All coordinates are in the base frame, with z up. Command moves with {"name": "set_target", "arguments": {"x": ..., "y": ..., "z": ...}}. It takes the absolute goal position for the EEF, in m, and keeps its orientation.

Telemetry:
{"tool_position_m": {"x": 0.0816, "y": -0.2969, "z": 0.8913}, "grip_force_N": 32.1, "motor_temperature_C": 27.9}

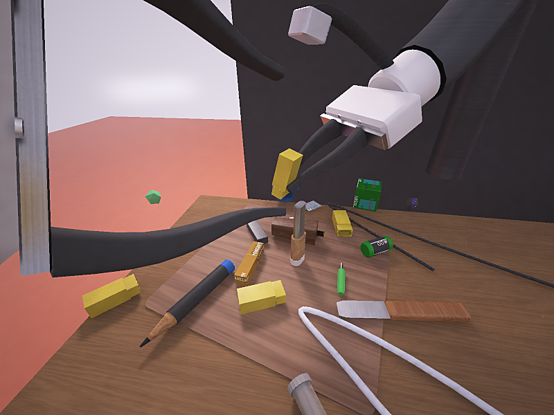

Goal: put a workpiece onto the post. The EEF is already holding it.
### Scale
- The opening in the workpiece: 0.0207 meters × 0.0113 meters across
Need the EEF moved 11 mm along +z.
{"name": "set_target", "arguments": {"x": 0.0816, "y": -0.2969, "z": 0.9023}}
